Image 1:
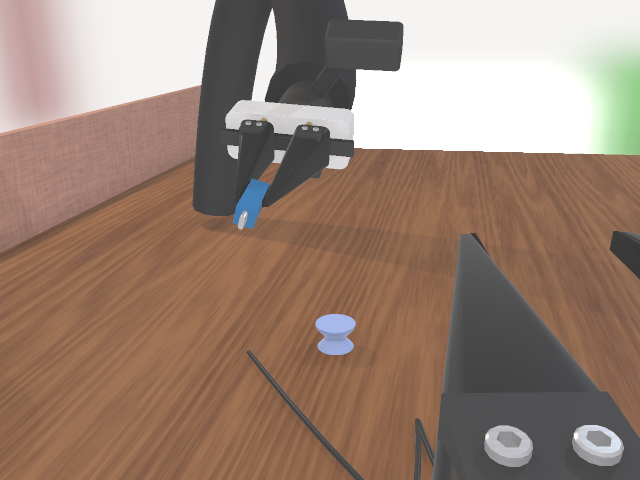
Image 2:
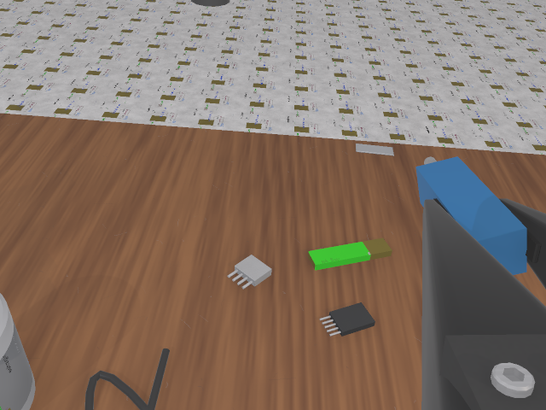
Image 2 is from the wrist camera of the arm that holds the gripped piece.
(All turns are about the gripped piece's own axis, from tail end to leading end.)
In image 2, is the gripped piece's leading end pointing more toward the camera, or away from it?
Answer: away

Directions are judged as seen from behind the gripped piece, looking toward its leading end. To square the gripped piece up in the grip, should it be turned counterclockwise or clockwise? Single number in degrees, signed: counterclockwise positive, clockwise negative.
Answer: -13.0
